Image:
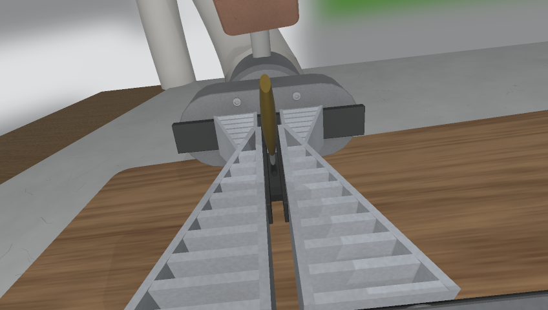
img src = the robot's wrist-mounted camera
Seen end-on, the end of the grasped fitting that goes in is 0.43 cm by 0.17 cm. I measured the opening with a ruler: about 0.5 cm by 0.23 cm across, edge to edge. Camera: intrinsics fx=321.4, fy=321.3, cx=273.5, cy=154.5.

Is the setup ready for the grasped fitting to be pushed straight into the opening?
Yes. It's lined up and straight, so push it straight in.
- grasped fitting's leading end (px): (272, 159)
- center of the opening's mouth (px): (274, 169)
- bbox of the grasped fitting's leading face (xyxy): [270, 153, 275, 165]
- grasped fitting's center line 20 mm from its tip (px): (270, 134)
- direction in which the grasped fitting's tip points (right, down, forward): [0.03, 0.36, 0.93]
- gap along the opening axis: 10.8 mm
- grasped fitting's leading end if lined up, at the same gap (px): (273, 159)
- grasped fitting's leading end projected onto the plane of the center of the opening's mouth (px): (273, 169)
